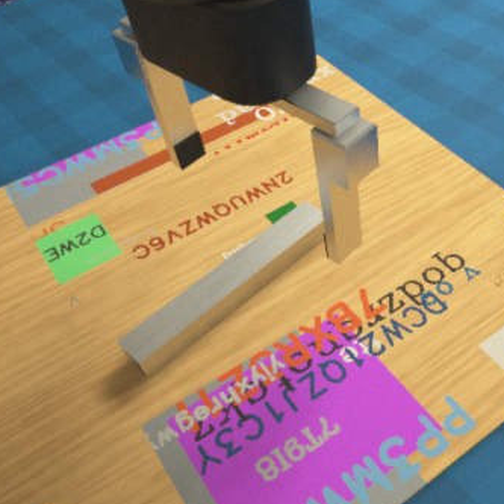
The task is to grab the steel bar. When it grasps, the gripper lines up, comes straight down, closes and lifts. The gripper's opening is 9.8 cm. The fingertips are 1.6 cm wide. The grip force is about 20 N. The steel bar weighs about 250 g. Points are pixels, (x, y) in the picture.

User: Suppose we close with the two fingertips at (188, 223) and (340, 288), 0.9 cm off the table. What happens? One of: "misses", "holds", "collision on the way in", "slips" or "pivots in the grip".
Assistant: holds
